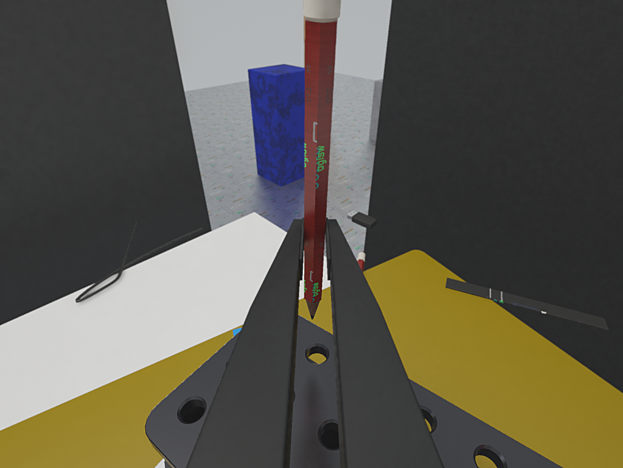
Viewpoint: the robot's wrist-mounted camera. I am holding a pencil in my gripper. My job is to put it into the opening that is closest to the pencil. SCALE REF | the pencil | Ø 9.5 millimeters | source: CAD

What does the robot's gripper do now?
Swing the pencil's top 6.3 deg away from the camera, pivoting on its lower end. Shift the pencil 2.8 mm right and 2.9 mm toward the camera. Then push it straight in.
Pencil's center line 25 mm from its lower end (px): (313, 287)
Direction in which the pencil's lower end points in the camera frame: [-0.02, 0.76, 0.65]
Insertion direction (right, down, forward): [-0.01, 0.82, 0.57]
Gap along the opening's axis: 24.7 mm
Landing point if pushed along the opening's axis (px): (312, 349)
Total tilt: 6.4 deg
